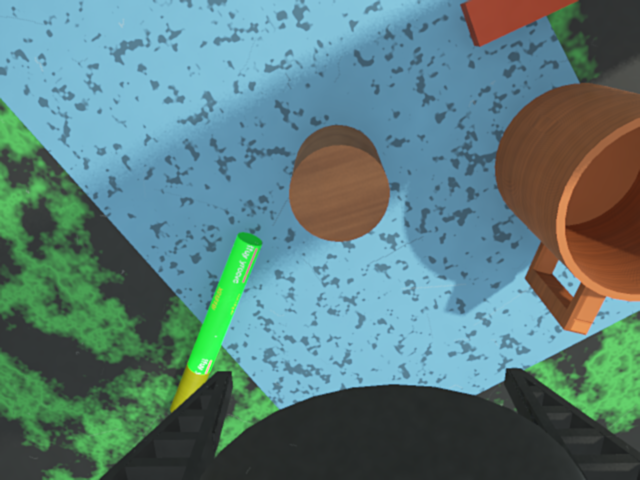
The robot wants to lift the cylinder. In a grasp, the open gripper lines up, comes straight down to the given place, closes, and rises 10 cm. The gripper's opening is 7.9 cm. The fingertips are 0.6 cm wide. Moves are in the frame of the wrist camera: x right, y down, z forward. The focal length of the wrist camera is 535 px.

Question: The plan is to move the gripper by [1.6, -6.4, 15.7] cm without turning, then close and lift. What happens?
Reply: A finger hits the cylinder on the way in.

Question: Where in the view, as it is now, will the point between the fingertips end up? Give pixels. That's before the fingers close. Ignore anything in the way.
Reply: [371, 199]

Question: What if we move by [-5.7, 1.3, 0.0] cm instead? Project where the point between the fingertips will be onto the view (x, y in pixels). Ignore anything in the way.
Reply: [172, 420]

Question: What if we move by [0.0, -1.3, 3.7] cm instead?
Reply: [358, 315]

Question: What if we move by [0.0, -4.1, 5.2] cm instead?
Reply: [355, 236]

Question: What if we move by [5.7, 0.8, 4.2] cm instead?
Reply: [512, 369]
